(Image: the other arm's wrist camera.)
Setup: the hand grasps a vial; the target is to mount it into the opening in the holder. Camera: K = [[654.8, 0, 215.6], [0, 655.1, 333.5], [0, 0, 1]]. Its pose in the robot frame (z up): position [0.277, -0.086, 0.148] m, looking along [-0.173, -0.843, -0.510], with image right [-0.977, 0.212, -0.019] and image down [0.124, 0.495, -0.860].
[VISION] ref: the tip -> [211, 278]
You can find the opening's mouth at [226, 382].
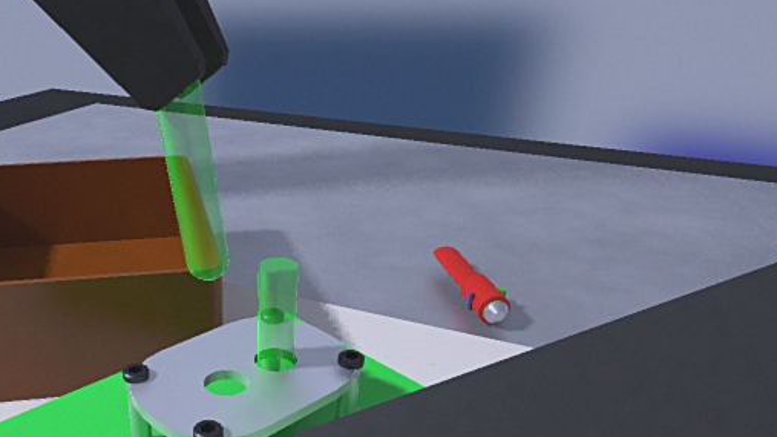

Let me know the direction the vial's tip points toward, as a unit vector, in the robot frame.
[-0.14, 0.05, -0.99]
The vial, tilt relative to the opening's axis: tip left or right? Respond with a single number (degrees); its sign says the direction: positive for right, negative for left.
8.2
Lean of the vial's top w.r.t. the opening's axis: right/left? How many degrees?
left, 8.2°
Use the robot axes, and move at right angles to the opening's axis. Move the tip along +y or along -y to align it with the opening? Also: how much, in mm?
+y, 1.0 mm
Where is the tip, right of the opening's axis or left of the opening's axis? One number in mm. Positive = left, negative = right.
2.8
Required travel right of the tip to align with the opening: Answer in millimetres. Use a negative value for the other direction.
2.8
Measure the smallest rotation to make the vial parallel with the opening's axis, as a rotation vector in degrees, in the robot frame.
[-3, -8, 0]
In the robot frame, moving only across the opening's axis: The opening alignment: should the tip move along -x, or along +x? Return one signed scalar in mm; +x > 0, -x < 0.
-2.7
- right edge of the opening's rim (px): [248, 382]
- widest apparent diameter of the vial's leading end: 19 px
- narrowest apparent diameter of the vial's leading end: 8 px
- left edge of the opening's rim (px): [203, 383]
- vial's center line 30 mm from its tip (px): [184, 132]
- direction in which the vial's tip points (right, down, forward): [0.16, 0.86, 0.49]
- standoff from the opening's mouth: 26.2 mm
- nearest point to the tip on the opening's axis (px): [224, 278]
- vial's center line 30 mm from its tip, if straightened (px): [207, 131]
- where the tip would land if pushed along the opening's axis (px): [213, 381]
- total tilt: 8.3°
